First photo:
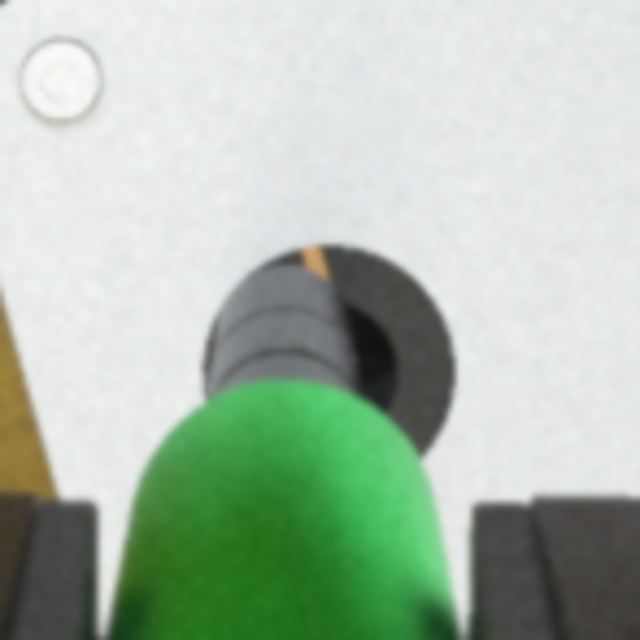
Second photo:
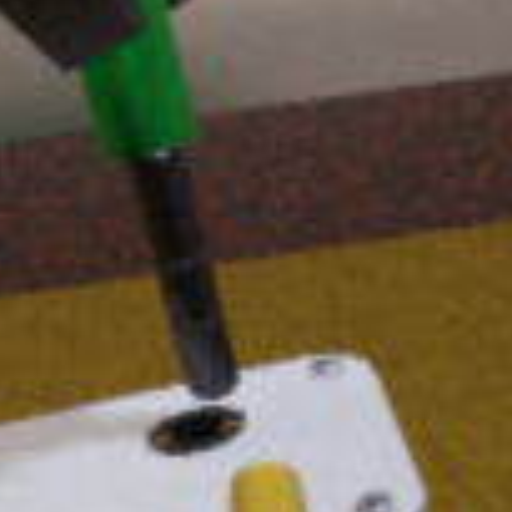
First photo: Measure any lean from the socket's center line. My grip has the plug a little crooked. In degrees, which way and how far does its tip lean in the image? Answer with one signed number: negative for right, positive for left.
-2°
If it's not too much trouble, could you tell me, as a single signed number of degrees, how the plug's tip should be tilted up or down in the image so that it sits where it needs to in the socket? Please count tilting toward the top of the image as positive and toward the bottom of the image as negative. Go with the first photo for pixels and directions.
-2°
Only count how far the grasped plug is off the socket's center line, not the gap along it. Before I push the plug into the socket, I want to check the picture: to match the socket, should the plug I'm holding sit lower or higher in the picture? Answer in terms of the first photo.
lower
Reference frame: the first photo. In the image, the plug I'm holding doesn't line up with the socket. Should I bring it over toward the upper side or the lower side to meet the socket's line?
lower
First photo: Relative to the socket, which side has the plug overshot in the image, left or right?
Left
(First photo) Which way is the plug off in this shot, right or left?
It's off to the left.
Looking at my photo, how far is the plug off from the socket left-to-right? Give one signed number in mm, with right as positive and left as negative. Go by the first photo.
-2.2 mm
